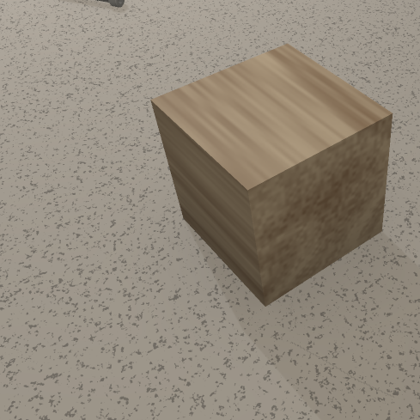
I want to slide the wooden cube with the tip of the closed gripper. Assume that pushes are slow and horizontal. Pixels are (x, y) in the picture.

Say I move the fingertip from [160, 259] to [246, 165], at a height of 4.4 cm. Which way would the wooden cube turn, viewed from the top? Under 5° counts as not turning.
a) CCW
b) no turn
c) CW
b
